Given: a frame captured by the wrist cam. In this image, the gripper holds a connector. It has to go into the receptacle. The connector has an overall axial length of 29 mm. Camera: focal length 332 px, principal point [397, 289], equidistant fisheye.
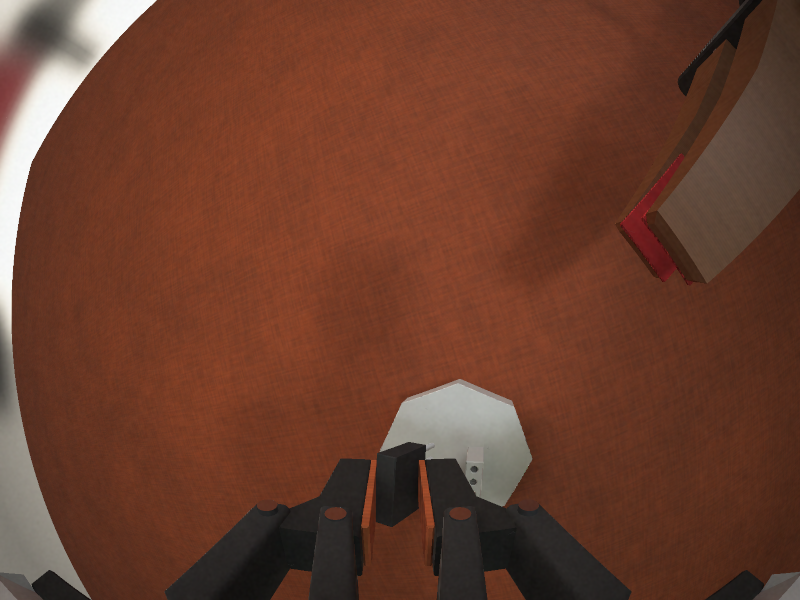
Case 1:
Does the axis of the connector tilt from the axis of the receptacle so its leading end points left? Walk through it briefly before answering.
Leading end at [430, 466]
20 mm back along its center line: [400, 482]
If it were straight, that would be at [419, 492]
The difference has a component of 20.4 px left
At about 3.45 px/mm, that's 20.4 / 3.45 = 5.9 mm
Its tail end leans asin(5.9 / 20) = 17° that way, so its leading end points right
=> no

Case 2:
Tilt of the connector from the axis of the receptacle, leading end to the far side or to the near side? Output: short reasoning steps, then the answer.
Leading end at [430, 466]
20 mm back along its center line: [400, 482]
If it were straight, that would be at [419, 492]
The difference has a component of 4.1 px to the near side
At about 2.87 px/mm, that's 4.1 / 2.87 = 1.4 mm
Its tail end leans asin(1.4 / 20) = 4° that way, so its leading end points to the far side
=> far side

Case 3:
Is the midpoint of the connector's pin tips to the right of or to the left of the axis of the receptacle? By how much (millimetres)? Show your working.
Leading end at [430, 466], receptacle at [472, 488]
Gap along the axis ≈ 1.3 mm
Pushed straight in, it lands at [431, 464]
Its miss has a component of 46.0 px left
Scale that way ≈ 2.88 px/mm
Offset = 46.0 / 2.88 = 16.0 mm
=> 16.0 mm left

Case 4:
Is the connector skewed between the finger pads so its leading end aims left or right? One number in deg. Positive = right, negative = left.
31

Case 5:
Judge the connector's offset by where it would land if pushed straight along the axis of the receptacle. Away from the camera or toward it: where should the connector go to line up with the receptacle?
Away from it

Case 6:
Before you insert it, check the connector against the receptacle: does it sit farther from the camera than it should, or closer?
Closer

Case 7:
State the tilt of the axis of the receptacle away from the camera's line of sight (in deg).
28

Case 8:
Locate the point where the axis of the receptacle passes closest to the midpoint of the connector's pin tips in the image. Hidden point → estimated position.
[472, 490]
